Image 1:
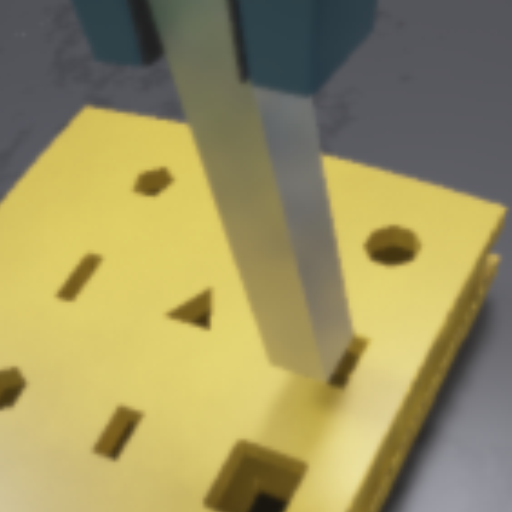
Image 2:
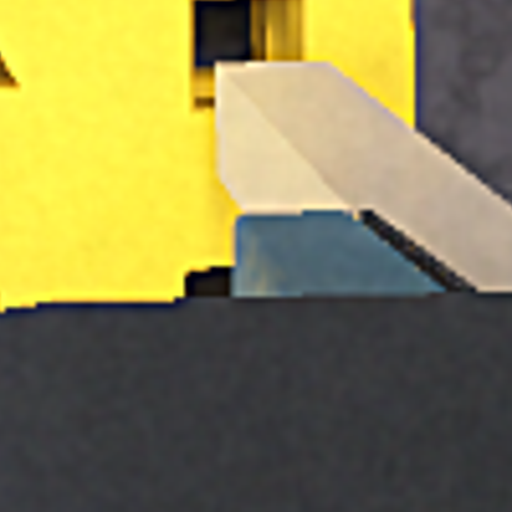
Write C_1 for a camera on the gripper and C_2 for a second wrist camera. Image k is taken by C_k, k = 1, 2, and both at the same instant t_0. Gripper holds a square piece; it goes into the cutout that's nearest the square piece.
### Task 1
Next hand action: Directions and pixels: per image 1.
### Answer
Tilt the square piece's rear end 3 degrees to the right, pivoting on its tip. Move the square piece 2.6 mm to the right and 4.1 mm away from the viewer. Then guide it straight in.

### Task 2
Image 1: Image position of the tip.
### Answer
[312, 349]

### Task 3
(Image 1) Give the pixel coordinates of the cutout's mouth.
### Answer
[328, 353]

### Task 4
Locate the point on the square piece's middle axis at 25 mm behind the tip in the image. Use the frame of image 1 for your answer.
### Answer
[286, 250]

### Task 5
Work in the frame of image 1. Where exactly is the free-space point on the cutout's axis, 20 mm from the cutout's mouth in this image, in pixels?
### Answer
[318, 282]

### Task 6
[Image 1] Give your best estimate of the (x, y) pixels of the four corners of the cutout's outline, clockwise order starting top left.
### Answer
[314, 321], [369, 340], [343, 387], [286, 368]

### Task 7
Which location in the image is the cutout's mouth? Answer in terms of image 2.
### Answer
[249, 52]

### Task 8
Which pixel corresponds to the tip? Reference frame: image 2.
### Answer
[273, 118]

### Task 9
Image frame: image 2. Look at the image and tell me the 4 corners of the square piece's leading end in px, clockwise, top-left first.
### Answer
[215, 63], [329, 61], [331, 174], [217, 175]

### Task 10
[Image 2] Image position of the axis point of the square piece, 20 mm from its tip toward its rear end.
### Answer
[321, 170]

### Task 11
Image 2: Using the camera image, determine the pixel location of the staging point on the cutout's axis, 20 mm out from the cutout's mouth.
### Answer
[306, 90]

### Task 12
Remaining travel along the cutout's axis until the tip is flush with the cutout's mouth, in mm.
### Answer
7.9 mm

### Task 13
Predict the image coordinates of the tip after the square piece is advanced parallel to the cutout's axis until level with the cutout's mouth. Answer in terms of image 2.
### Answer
[252, 102]

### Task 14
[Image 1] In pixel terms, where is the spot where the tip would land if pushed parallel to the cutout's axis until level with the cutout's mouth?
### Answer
[316, 375]

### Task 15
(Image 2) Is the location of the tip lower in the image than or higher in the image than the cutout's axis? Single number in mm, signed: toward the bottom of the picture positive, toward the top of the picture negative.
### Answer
+4.9

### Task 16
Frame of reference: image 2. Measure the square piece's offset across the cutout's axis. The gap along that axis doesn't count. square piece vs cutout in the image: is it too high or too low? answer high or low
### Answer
low
